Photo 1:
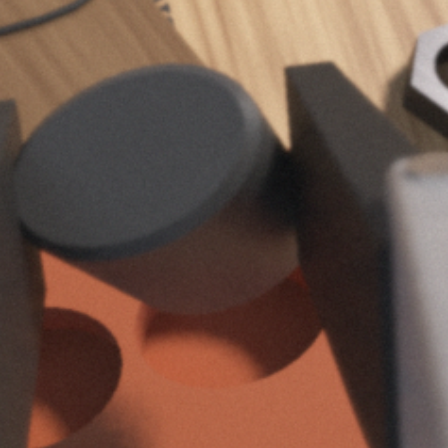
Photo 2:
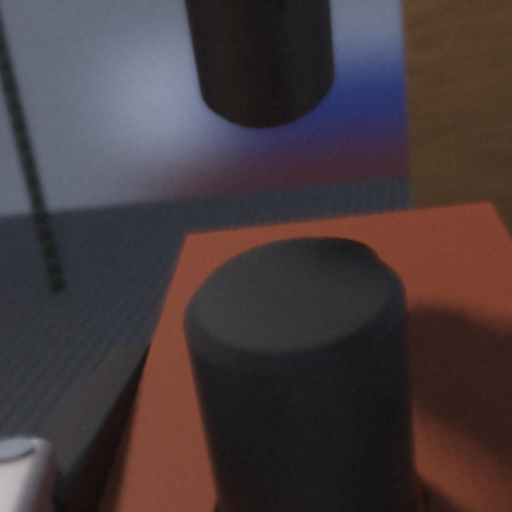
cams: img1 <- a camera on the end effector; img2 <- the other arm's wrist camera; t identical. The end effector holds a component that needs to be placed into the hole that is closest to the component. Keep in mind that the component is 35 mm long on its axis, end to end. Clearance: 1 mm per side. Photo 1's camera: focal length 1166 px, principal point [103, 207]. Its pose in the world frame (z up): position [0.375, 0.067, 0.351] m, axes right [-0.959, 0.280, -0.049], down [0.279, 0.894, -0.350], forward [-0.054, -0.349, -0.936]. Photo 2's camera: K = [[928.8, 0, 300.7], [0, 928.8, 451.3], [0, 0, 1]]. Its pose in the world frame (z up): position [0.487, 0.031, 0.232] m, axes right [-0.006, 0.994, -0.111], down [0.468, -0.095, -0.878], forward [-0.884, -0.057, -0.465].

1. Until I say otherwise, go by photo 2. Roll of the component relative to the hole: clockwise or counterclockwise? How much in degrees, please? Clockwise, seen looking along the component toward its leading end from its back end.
0 degrees
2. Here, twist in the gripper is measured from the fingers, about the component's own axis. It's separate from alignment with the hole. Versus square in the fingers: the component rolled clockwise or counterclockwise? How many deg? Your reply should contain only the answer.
counterclockwise, 12 degrees
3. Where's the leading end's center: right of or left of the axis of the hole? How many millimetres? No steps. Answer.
left, 3.4 mm
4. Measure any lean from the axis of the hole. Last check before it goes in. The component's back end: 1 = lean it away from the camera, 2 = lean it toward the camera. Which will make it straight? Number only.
1
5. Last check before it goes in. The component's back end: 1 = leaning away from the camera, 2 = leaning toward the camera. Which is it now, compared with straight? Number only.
2
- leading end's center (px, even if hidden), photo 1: [218, 237]
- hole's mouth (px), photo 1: [231, 315]
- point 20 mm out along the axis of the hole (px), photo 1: [229, 276]
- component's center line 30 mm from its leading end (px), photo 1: [142, 172]
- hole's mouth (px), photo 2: [314, 268]
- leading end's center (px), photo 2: [268, 87]
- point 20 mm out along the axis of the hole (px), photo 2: [298, 129]
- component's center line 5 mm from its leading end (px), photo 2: [263, 49]
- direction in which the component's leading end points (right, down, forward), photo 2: [0.09, 0.69, 0.71]
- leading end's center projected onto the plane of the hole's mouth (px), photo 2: [291, 271]
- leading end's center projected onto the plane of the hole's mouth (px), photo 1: [222, 293]
